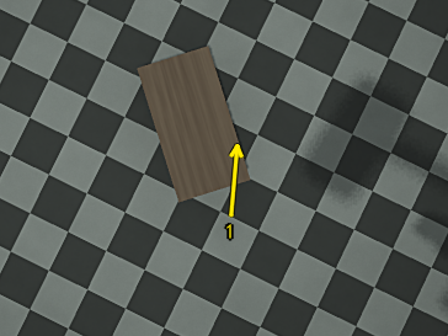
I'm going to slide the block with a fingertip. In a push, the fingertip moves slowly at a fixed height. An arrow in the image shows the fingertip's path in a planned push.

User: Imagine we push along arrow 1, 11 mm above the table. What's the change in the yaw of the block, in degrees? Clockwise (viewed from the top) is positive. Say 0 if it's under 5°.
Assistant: -24

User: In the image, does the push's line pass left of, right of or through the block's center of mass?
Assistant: Right of it

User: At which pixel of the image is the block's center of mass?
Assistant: [192, 123]

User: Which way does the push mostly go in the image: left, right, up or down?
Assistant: up

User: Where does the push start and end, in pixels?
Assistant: From [231, 215] to [237, 145]
